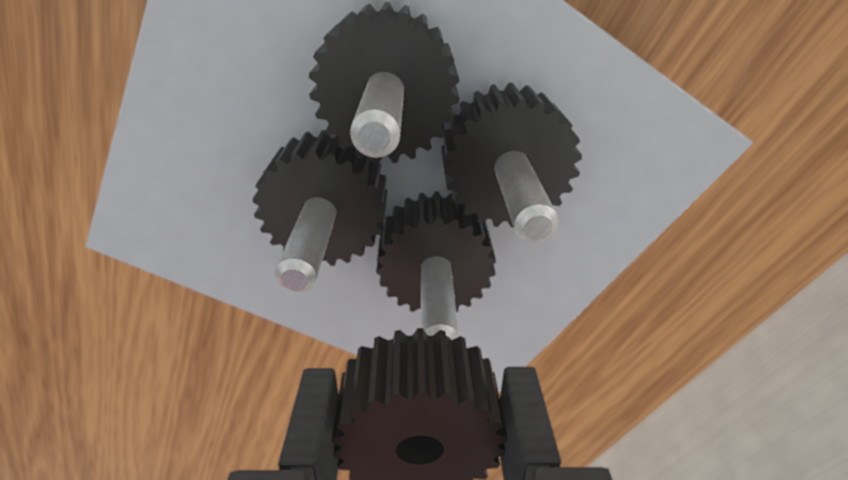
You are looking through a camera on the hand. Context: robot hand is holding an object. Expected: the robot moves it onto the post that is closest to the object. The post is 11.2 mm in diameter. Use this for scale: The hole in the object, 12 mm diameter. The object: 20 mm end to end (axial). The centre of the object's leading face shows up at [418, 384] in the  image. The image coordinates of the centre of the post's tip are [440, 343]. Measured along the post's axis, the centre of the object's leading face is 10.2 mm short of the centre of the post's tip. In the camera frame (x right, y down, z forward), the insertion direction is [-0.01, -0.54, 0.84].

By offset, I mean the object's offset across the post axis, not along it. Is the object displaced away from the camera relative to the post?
Yes
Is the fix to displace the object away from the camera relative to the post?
No
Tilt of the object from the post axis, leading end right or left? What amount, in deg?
1 degree left
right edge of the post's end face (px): [452, 342]
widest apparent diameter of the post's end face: 24 px
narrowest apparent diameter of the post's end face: 17 px
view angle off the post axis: 45 degrees
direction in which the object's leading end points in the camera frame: [-0.03, -0.54, 0.84]
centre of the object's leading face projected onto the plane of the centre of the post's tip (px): [418, 358]
